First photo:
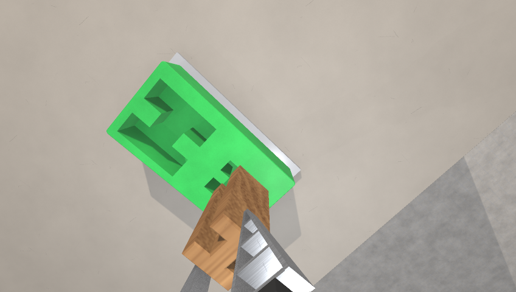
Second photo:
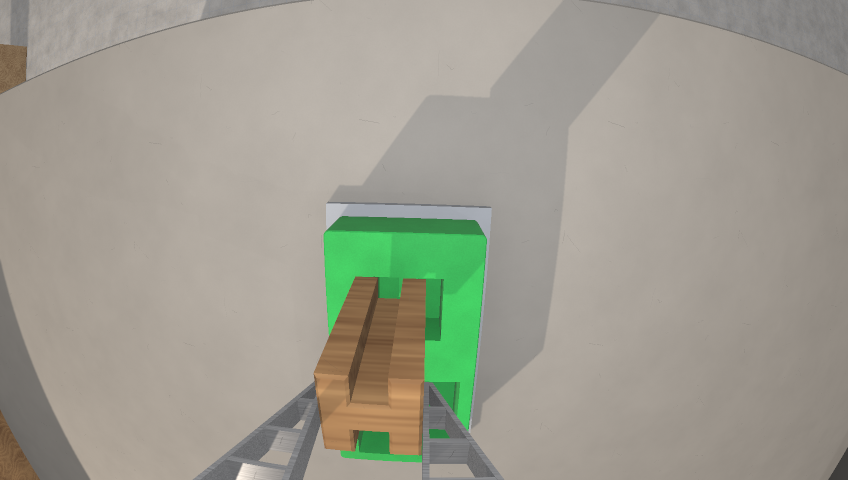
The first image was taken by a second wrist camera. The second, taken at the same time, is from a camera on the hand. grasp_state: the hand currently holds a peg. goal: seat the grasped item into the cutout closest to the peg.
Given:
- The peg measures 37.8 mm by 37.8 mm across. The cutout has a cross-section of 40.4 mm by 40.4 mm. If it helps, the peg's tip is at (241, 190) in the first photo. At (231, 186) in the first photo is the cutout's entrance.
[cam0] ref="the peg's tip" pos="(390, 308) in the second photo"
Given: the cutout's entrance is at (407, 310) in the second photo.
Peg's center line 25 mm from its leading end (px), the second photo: (386, 331)
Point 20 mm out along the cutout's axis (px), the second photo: (406, 325)
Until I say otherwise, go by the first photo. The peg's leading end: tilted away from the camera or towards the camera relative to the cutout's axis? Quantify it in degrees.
1.2 degrees away
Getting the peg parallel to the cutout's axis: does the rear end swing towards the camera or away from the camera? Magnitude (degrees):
1.2 degrees away
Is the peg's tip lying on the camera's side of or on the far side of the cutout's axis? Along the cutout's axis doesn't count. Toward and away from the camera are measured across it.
Camera's side
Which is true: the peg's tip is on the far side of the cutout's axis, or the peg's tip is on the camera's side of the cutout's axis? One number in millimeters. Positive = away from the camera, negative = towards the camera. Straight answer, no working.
-4.3
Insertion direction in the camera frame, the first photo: [0.01, -0.26, 0.97]
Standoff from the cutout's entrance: 13.5 mm
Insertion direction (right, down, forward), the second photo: [0.01, -0.26, 0.97]
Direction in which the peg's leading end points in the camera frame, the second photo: [0.01, -0.29, 0.96]
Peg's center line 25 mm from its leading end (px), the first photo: (238, 202)
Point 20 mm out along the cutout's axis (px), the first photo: (229, 195)
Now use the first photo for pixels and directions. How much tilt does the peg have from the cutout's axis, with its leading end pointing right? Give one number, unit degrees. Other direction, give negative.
+1.7
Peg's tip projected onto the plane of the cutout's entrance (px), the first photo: (242, 184)
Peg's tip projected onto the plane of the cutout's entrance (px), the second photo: (392, 298)
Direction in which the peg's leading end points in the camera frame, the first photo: [0.03, -0.23, 0.97]
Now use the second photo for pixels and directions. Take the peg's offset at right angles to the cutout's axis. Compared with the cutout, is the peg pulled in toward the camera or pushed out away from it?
Pulled in
